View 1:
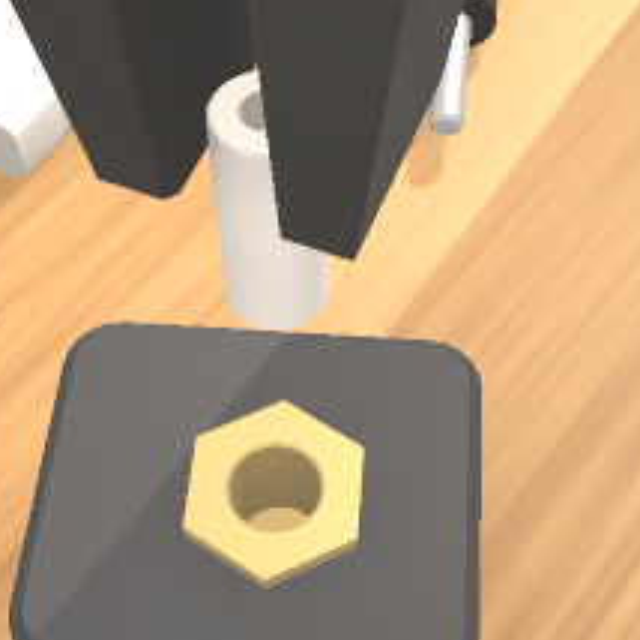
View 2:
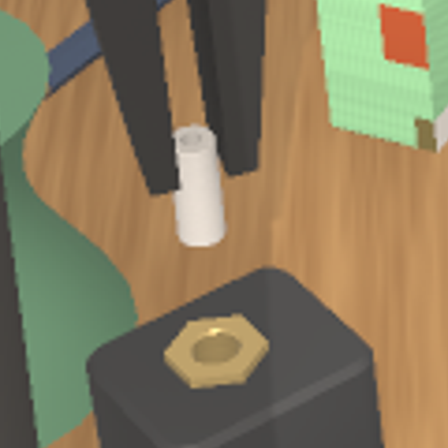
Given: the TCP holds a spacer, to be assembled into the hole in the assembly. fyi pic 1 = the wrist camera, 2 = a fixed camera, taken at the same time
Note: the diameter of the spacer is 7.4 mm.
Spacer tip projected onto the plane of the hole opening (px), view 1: [288, 455]
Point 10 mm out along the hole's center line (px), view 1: [270, 428]
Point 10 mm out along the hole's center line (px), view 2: [208, 297]
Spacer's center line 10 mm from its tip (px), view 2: [195, 180]
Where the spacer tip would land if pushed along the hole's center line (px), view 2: [220, 358]
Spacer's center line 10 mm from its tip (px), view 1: [271, 194]
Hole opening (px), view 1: [274, 486]
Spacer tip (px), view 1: [278, 287]
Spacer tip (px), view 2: [201, 231]
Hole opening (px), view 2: [215, 347]
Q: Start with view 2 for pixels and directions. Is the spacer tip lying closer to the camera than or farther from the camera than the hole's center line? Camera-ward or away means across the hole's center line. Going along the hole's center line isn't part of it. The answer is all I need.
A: Closer
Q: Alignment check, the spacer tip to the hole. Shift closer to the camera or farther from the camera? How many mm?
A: 3.0 mm farther
